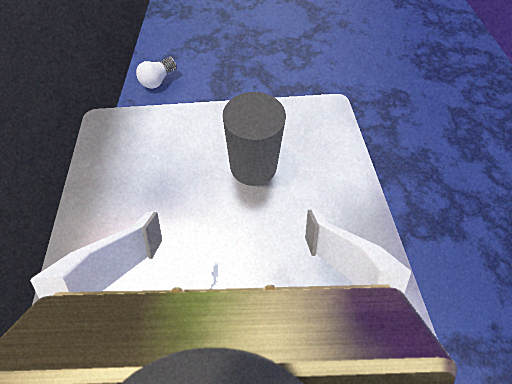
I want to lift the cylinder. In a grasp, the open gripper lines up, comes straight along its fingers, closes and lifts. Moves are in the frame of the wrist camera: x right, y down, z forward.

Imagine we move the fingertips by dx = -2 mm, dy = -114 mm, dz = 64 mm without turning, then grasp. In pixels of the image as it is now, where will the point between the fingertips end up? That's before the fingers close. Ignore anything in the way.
(238, 84)

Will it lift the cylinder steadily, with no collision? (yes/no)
no

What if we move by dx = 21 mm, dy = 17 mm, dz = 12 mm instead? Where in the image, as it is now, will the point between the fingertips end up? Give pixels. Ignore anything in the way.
(266, 247)

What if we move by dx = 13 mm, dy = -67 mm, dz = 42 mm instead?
(254, 132)

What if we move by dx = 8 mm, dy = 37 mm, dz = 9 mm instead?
(247, 280)

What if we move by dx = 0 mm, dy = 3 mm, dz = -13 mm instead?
(231, 233)

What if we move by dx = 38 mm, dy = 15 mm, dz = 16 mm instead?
(291, 243)

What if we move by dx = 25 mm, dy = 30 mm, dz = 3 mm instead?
(274, 272)

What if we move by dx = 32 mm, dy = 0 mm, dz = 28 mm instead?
(280, 219)
